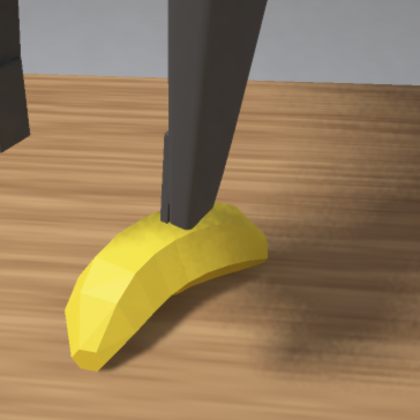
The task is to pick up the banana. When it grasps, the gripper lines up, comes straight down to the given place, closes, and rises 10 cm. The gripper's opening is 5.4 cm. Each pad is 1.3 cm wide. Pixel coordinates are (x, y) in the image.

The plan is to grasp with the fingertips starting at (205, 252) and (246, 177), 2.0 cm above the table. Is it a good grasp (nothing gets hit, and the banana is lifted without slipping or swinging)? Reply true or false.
false
